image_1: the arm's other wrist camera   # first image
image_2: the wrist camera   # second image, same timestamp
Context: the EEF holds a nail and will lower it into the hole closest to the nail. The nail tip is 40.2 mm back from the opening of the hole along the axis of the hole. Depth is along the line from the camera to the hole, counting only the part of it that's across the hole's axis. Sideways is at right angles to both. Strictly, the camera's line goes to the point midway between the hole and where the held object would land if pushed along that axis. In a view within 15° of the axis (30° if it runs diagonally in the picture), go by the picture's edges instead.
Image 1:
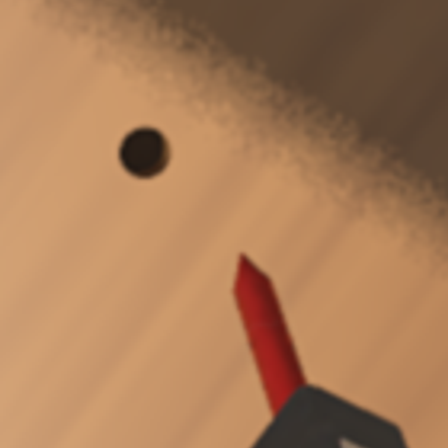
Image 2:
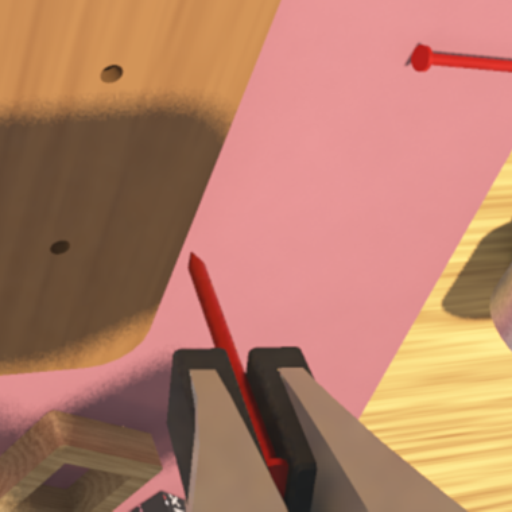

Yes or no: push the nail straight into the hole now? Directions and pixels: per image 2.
No. Tilt the nail's rear end 2° right and 21° to the far side, pivoting on its leading end. Then push it straight in.
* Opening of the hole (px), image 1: (145, 152)
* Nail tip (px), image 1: (242, 255)
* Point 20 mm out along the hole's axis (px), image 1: (189, 199)
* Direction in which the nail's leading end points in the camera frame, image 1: [-0.06, -0.43, 0.90]
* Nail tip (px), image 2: (191, 252)
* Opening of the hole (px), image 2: (111, 74)
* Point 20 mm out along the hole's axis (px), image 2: (147, 156)
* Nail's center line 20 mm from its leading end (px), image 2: (220, 333)
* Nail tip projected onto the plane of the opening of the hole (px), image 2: (112, 74)
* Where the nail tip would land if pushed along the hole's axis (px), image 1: (143, 151)
